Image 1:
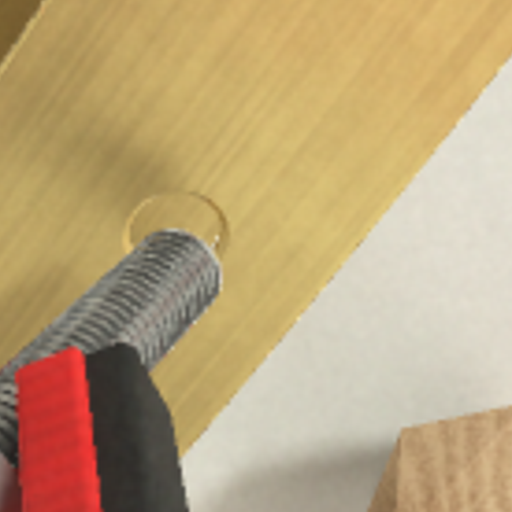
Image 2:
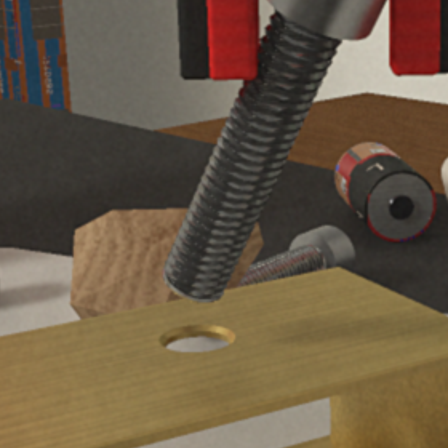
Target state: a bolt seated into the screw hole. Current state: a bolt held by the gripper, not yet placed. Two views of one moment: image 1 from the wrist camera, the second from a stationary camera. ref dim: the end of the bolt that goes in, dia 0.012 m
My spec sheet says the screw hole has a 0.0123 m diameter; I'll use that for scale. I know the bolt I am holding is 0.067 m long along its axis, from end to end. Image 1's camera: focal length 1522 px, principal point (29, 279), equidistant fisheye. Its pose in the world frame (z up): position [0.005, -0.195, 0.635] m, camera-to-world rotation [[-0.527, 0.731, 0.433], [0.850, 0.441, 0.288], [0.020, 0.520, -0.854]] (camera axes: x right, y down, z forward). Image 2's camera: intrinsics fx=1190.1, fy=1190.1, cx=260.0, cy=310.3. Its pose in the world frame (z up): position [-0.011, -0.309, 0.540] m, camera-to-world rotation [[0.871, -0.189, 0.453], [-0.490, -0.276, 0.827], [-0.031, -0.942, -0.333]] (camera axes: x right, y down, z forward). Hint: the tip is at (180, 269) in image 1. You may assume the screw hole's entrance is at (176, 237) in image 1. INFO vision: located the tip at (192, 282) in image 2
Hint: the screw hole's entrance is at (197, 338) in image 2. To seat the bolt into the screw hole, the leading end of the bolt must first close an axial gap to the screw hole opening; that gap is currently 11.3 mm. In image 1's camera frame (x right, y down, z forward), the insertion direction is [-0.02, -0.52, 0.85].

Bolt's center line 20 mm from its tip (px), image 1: (111, 338)
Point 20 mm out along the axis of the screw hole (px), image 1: (193, 319)
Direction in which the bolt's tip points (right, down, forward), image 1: [0.47, -0.40, 0.79]
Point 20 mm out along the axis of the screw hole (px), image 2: (191, 233)
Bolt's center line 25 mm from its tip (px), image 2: (242, 171)
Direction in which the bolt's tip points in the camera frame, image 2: [-0.37, 0.73, 0.57]
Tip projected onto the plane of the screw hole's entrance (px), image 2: (195, 342)
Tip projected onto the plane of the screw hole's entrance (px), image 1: (171, 225)
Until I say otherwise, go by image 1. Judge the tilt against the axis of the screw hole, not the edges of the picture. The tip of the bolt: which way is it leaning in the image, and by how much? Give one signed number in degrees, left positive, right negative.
-27°
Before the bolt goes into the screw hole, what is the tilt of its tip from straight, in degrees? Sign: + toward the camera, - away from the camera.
-11°
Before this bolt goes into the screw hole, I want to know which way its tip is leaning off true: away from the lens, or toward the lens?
Away from the lens
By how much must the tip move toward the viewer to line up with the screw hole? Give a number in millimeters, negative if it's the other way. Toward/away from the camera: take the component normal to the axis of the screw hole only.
-2
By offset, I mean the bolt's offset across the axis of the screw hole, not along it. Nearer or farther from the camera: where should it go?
farther
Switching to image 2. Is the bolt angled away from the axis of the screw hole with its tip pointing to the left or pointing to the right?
Left
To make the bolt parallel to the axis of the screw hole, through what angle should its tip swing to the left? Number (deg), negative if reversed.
-22
